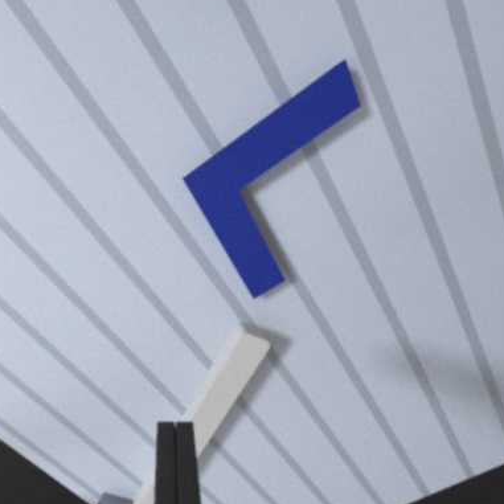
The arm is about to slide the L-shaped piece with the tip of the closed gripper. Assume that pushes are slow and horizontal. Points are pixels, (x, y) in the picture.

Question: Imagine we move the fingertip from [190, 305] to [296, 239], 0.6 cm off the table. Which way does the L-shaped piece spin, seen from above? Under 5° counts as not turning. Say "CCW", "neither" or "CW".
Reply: CCW

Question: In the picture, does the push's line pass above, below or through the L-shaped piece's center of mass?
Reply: Below it

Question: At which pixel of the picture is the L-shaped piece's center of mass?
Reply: [256, 189]
